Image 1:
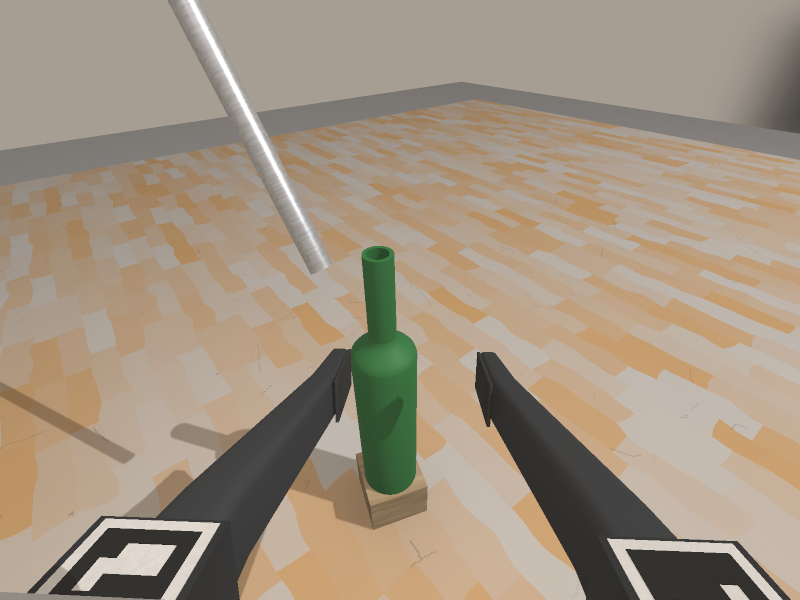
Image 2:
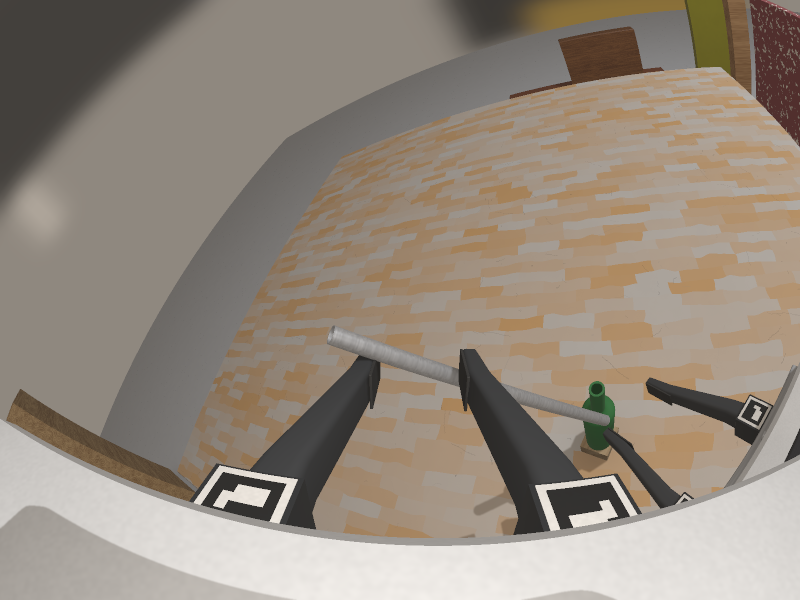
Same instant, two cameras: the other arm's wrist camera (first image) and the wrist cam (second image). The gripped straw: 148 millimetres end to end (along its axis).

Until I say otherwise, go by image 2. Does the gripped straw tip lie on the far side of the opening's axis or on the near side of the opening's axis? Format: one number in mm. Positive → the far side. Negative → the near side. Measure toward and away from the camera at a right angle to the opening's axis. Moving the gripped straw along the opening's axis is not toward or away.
-21.1
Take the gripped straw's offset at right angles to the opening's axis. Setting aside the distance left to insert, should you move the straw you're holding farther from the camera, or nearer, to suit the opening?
Farther
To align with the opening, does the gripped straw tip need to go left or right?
Left
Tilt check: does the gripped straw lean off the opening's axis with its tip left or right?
Right
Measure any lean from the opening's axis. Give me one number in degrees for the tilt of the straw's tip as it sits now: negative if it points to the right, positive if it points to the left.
-29°
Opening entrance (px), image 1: (377, 253)
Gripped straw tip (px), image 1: (321, 268)
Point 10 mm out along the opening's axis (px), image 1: (375, 221)
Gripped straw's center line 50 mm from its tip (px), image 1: (214, 59)
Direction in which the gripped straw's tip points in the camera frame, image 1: [0.41, 0.87, 0.26]
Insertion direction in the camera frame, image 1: [0.02, 0.81, 0.59]
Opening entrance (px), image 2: (596, 388)
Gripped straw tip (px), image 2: (605, 420)
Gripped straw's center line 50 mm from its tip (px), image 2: (549, 405)
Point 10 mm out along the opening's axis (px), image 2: (596, 382)
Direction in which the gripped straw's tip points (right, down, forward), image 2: [0.85, 0.35, 0.39]
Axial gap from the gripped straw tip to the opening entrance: 5.8 mm
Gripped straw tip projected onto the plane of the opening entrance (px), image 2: (605, 423)
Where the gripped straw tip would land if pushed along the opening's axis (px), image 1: (324, 288)
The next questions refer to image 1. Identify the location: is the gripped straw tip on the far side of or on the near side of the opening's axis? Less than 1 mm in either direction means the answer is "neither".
Near side
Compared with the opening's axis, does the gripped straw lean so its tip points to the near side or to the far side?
Near side
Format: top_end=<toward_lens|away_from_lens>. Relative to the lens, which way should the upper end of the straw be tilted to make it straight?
top_end=toward_lens
